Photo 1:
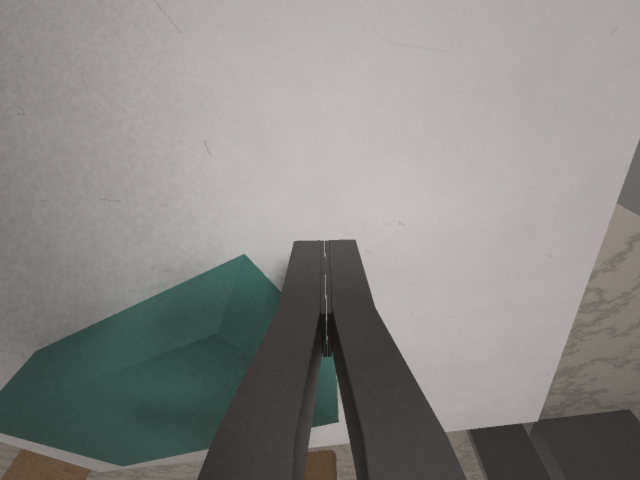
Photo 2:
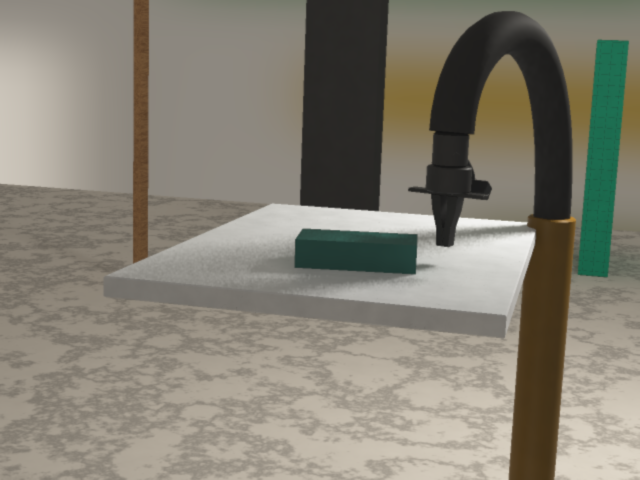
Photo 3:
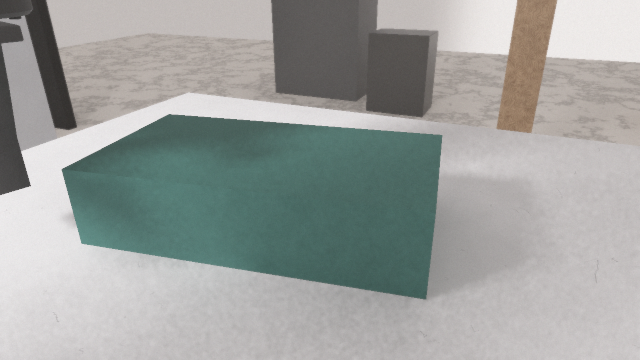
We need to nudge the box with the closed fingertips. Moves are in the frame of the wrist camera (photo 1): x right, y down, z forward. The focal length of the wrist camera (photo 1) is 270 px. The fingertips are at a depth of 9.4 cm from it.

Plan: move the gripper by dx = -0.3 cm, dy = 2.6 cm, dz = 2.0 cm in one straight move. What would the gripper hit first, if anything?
Nothing

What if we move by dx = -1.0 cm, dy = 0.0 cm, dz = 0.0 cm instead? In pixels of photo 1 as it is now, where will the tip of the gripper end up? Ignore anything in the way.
(297, 262)

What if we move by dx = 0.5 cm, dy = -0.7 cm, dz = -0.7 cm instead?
(340, 243)
